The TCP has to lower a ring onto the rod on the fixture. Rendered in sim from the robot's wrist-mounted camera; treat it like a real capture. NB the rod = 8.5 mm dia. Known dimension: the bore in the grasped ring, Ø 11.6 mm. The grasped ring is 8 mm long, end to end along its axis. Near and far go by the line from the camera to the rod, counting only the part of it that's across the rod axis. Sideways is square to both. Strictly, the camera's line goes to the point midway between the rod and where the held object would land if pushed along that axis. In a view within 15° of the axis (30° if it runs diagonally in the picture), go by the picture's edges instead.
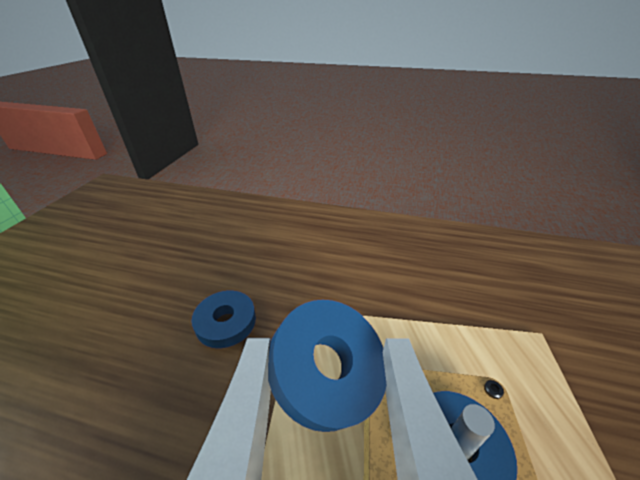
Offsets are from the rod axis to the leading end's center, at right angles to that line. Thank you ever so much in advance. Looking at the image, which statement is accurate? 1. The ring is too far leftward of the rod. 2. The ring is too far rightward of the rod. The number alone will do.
1
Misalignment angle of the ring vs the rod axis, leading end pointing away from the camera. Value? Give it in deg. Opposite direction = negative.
1
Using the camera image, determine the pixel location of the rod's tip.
[478, 419]
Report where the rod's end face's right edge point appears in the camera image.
[494, 427]
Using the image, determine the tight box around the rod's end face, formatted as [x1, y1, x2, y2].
[463, 404, 494, 436]
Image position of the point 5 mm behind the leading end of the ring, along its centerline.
[329, 359]
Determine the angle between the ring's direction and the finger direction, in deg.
78
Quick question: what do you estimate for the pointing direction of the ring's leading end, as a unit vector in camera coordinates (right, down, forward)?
[-0.36, 0.57, 0.74]
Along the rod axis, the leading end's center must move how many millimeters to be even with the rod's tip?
12.4 mm
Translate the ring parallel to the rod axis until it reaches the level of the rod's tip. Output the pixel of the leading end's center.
[322, 385]
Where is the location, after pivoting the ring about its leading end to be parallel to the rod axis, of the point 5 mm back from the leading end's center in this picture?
[323, 355]
